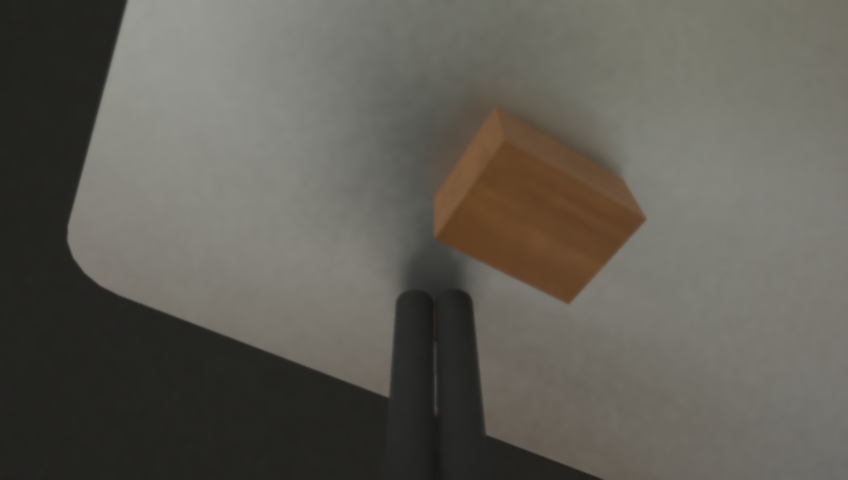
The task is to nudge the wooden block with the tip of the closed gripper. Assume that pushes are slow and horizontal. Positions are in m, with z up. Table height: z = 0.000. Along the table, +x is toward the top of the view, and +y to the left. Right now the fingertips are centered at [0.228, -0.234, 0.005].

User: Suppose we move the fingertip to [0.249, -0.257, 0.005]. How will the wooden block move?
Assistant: It slides, and turns counterclockwise by about 35° (seen from above).

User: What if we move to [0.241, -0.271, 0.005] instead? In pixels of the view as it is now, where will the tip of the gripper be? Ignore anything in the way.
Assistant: [614, 272]

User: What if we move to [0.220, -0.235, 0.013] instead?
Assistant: [437, 375]

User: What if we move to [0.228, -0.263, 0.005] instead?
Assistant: [569, 319]
